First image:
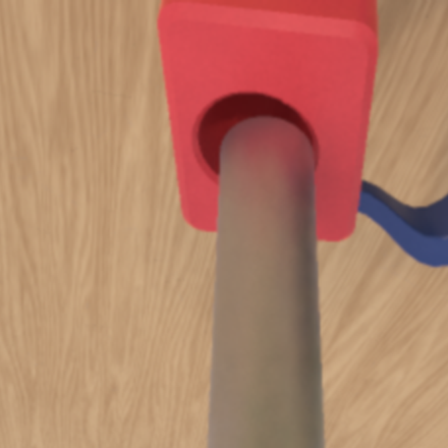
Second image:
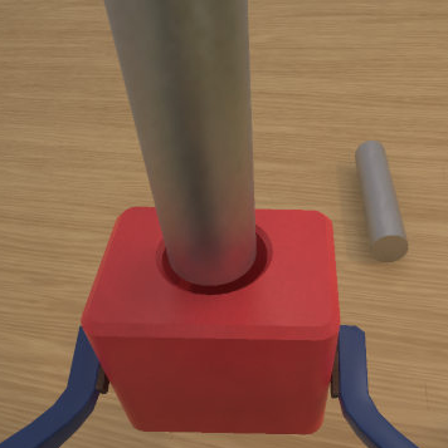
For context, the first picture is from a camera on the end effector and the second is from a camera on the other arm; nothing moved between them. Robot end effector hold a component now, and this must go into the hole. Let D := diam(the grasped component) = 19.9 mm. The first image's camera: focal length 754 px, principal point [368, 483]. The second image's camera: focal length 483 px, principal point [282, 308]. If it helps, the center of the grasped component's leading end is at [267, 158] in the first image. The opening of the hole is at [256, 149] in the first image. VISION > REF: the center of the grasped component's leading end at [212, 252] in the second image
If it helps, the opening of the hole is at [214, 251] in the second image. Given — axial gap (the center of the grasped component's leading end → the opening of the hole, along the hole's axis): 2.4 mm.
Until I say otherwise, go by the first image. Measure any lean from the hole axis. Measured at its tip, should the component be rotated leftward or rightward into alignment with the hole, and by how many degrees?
Rightward, 3.0°

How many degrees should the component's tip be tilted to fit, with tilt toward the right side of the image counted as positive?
3.0°

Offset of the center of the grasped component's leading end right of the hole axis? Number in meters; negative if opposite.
0.003

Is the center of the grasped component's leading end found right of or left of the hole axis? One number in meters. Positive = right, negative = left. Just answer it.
0.003
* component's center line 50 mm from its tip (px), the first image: [267, 344]
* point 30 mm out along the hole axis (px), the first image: [246, 253]
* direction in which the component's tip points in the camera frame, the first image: [-0.06, -0.88, 0.46]
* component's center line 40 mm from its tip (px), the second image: [188, 80]
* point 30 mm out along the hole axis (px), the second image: [199, 134]
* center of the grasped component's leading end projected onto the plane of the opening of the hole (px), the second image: [213, 259]
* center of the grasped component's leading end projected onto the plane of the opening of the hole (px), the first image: [268, 150]
